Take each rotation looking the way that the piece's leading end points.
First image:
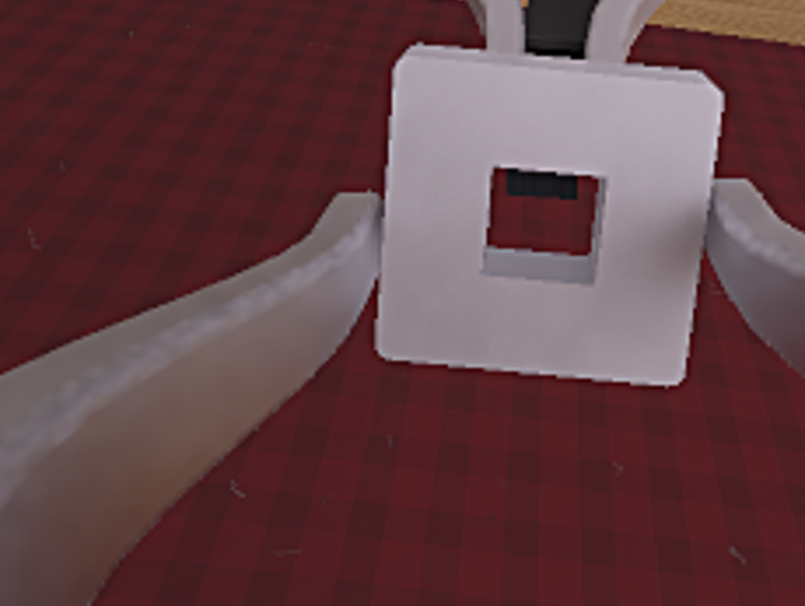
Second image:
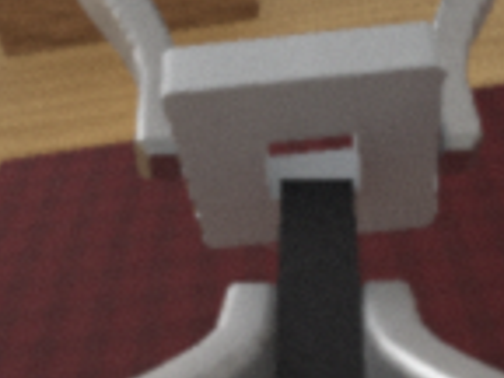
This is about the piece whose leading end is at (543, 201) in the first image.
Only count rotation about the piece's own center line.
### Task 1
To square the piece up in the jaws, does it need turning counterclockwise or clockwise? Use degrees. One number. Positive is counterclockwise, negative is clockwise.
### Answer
7.9
